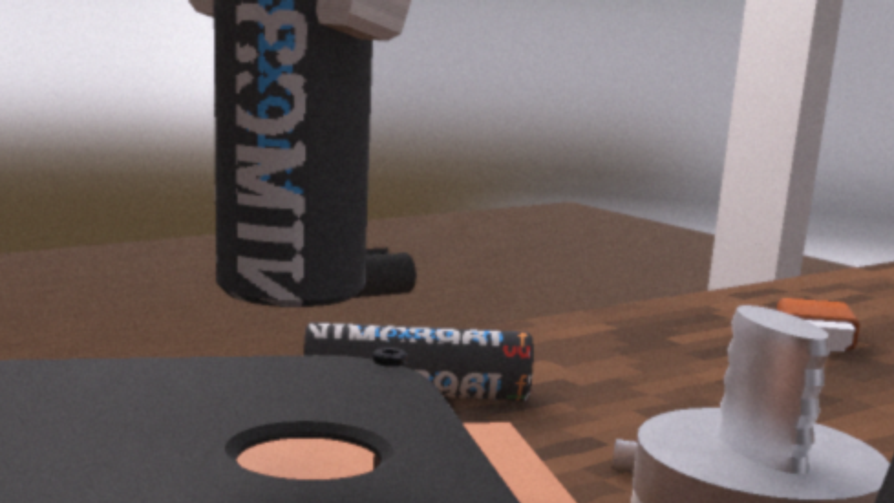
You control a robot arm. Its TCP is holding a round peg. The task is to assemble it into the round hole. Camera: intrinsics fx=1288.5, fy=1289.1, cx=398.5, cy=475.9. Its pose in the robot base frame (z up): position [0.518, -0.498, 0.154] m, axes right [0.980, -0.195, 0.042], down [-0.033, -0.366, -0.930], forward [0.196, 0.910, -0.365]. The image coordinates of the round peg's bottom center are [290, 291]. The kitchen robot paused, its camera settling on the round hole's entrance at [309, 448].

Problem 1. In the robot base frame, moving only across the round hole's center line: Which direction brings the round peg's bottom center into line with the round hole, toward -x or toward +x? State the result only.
+x
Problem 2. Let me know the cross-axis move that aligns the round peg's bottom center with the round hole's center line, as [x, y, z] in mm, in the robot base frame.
[3.0, -0.8, 0.0]
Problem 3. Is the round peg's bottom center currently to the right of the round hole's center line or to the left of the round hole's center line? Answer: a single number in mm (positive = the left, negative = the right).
3.1
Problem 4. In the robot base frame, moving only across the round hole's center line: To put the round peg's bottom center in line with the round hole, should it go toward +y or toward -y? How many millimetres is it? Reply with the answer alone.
-y, 0.8 mm
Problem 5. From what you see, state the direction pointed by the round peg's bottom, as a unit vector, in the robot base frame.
[0.00, 0.00, -1.00]
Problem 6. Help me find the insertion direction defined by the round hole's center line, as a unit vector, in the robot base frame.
[0.00, 0.00, -1.00]
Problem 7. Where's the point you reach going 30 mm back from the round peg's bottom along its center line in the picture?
[293, 75]
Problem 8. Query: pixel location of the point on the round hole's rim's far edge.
[309, 424]
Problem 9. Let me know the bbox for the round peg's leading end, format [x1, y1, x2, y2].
[225, 276, 355, 307]
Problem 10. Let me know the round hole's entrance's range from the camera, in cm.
19.7 cm
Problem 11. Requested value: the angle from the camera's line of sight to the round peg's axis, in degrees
77 deg
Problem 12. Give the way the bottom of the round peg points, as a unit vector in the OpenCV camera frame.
[-0.04, 0.93, 0.36]
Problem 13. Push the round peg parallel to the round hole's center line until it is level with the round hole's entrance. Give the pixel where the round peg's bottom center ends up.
[289, 447]
